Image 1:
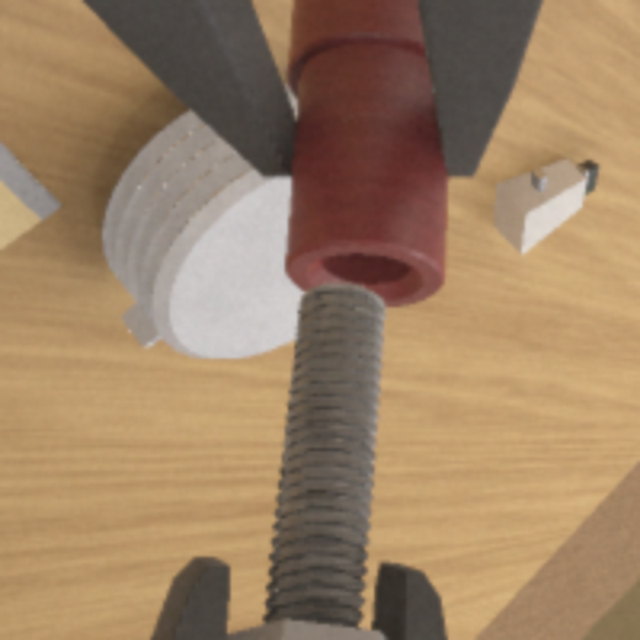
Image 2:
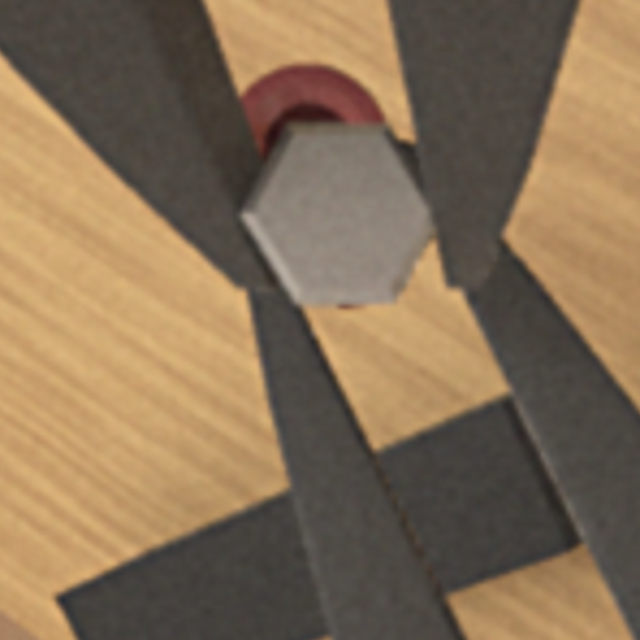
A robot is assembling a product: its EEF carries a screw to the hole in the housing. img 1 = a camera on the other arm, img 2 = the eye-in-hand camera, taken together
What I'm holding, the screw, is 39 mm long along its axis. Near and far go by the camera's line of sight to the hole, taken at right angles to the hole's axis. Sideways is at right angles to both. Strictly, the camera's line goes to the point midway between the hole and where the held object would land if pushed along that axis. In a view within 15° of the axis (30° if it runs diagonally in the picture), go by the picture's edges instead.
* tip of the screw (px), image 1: (343, 304)
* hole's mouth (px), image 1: (365, 278)
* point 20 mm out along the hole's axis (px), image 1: (354, 462)
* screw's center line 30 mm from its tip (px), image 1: (312, 626)
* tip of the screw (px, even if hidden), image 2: (357, 252)
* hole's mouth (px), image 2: (307, 143)
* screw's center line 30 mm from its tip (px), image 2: (346, 224)
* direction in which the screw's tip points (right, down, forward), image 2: [-0.13, -0.13, 0.98]
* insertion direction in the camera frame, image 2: [-0.07, 0.02, 1.00]
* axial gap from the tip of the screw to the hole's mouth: 9 mm
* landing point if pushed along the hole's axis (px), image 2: (366, 273)
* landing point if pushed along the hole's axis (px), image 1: (348, 215)

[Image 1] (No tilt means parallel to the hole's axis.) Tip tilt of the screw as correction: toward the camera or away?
As correction, the tip should be tilted 10° toward the camera.

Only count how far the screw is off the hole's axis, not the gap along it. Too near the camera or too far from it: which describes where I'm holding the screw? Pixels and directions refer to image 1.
Too near the camera.

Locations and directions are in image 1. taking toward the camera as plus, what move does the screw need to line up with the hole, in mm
-14 mm

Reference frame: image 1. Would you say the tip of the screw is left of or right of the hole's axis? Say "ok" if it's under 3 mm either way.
ok

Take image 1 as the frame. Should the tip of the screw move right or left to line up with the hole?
right

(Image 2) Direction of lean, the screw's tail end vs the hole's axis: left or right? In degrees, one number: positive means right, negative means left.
0

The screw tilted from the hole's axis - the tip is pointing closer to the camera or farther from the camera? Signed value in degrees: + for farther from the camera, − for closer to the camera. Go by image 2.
+10

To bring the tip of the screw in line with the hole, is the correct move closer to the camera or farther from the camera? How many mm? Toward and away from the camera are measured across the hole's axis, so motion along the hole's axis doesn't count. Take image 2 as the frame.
farther, 14 mm
